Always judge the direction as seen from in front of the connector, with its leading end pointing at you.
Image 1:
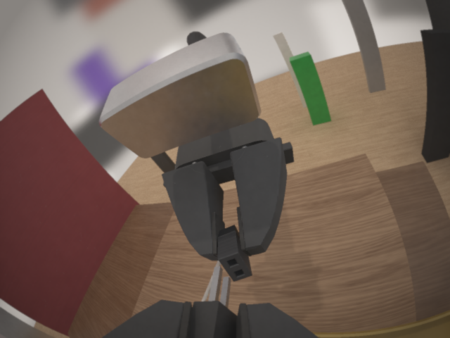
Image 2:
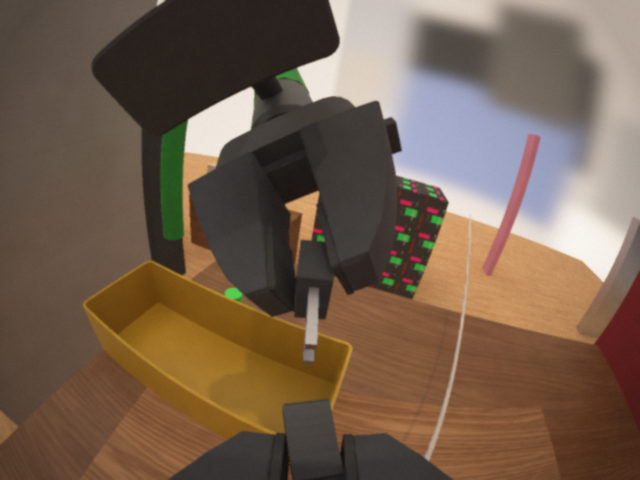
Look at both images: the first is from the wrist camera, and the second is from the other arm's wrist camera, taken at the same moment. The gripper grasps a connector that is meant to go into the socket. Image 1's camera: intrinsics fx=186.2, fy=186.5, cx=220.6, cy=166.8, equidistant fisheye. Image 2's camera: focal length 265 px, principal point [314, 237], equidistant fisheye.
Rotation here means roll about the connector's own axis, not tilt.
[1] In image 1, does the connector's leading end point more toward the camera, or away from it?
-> Away
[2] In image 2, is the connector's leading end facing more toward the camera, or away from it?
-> Toward
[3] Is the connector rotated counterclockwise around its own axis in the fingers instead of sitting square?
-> No
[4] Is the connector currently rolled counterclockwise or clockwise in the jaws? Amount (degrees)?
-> Clockwise, 27°
